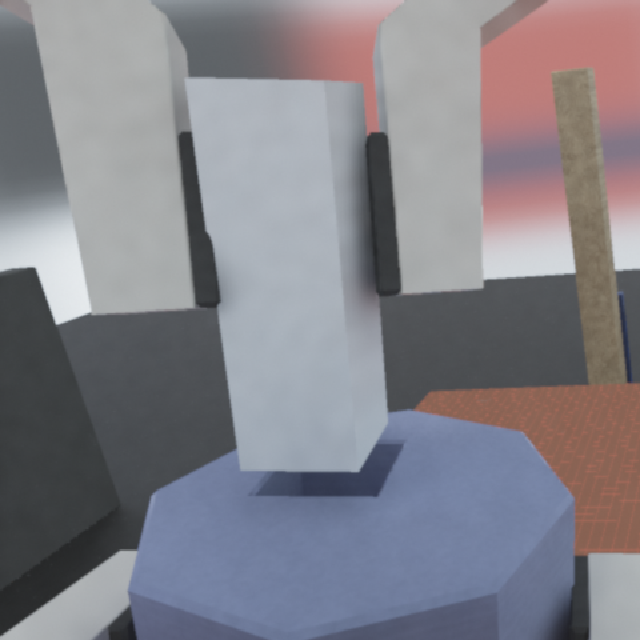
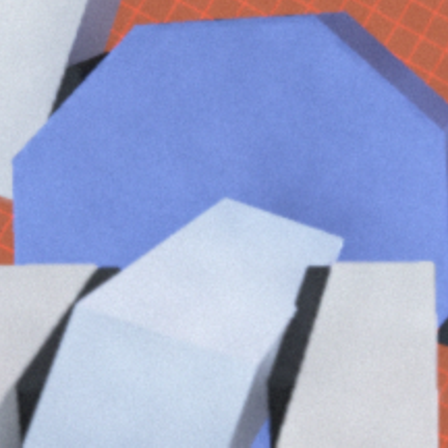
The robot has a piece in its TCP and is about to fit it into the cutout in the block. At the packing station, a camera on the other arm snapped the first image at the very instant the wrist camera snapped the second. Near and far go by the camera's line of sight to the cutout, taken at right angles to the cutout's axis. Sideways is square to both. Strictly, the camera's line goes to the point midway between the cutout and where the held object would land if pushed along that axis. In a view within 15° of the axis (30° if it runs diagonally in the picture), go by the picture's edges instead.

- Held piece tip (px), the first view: (319, 444)
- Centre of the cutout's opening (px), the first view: (334, 465)
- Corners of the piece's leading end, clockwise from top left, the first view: (285, 421), (388, 422), (358, 471), (240, 470)
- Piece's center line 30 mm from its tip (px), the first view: (291, 180)
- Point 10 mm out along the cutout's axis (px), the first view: (326, 390)
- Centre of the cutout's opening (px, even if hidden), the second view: (260, 312)
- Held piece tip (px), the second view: (263, 278)
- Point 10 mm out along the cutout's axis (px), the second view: (238, 341)
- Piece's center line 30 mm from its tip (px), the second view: (175, 378)
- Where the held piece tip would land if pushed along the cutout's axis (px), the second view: (273, 266)
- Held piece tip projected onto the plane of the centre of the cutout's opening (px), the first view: (323, 485)
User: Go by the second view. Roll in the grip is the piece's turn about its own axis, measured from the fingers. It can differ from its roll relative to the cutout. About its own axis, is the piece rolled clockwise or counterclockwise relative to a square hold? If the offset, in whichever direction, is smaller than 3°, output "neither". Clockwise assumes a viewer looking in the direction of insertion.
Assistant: Clockwise
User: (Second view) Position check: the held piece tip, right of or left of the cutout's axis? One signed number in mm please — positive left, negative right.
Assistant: -1.3
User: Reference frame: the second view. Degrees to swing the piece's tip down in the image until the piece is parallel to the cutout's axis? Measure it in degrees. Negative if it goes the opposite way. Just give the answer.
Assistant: 0
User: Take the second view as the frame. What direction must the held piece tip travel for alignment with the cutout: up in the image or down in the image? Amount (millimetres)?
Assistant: Down, 4.8 mm
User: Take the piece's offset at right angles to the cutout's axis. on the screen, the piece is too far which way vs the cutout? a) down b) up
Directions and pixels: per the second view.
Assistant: b
